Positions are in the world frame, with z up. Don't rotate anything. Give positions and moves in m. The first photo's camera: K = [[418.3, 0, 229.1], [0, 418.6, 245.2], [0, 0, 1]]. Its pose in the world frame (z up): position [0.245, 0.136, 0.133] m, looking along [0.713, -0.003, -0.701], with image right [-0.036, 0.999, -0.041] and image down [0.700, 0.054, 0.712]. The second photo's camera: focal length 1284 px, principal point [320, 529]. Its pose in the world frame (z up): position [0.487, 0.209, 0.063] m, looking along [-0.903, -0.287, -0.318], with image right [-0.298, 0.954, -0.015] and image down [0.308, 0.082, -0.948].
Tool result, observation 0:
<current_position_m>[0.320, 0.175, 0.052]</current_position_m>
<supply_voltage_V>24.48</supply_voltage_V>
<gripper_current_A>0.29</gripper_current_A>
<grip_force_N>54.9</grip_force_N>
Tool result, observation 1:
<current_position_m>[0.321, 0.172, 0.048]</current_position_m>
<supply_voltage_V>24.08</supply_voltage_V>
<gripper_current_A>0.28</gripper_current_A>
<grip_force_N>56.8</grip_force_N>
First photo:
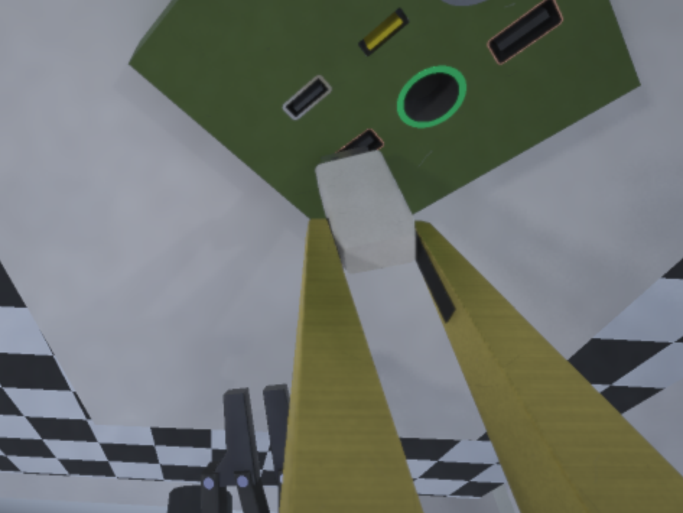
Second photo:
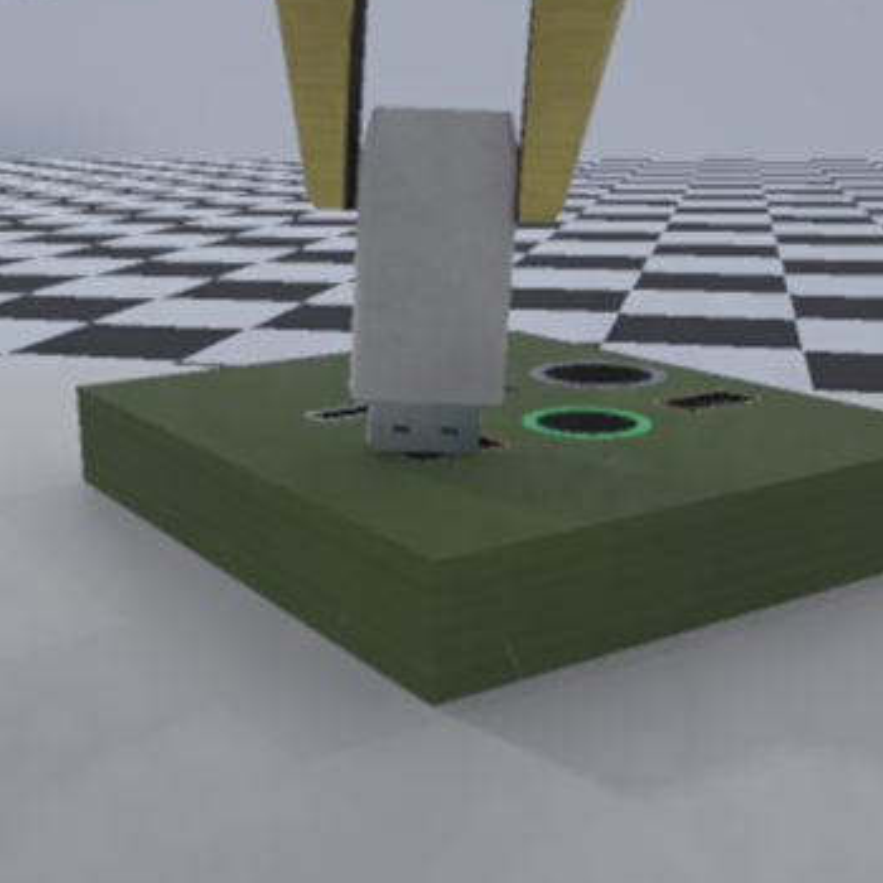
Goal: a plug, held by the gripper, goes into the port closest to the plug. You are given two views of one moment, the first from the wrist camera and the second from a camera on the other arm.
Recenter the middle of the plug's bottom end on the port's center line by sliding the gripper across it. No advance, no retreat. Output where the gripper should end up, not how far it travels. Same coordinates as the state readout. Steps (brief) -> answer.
Now at [0.321, 0.172, 0.048]
Move by [-0.003, 0.003, 0.000]
x: 0.321 - 0.003 = 0.318
y: 0.172 + 0.003 = 0.175
z: 0.048 + 0.000 = 0.048
Final answer: [0.318, 0.175, 0.048]
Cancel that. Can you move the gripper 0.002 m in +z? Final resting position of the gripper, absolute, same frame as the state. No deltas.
[0.321, 0.172, 0.050]
